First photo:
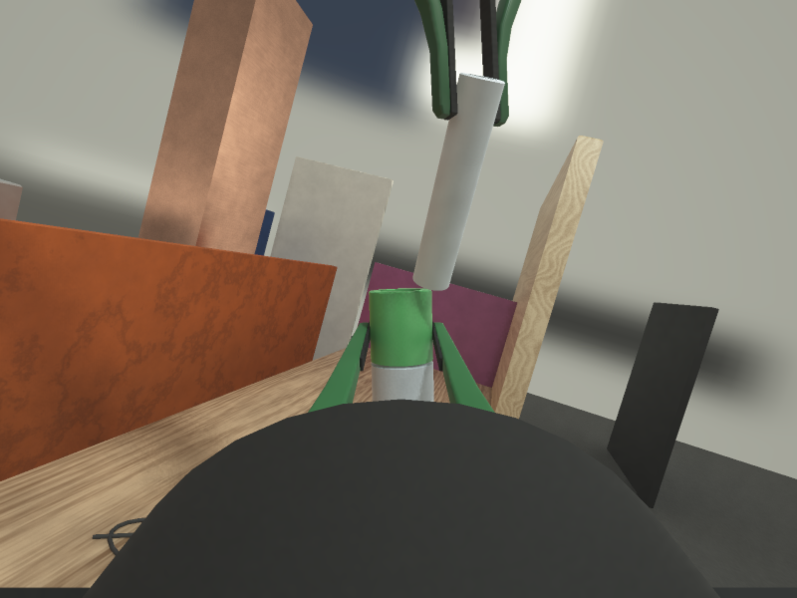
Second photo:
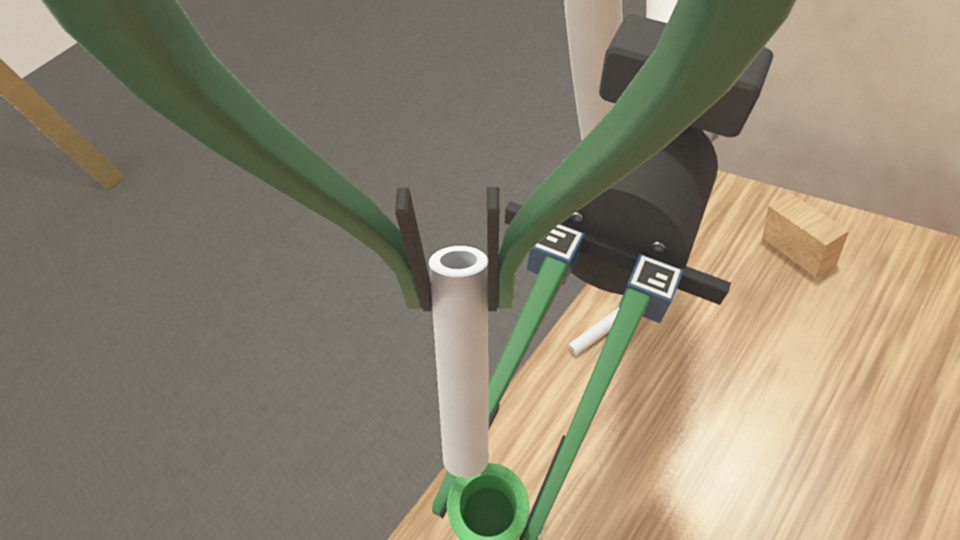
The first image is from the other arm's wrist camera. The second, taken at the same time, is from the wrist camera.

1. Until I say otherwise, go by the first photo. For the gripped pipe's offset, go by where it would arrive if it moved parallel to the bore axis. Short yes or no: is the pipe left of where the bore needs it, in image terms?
No

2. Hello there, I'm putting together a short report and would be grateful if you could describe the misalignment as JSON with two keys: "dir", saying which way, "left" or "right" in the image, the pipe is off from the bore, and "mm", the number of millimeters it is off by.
{"dir": "right", "mm": 10.7}

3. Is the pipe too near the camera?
Yes

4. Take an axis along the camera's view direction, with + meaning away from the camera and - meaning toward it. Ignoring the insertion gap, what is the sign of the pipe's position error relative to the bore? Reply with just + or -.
-

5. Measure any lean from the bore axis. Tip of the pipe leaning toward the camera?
No

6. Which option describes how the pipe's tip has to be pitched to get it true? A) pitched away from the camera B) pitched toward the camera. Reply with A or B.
B

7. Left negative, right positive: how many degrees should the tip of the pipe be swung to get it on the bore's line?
13°

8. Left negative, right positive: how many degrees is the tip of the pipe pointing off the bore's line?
-13°
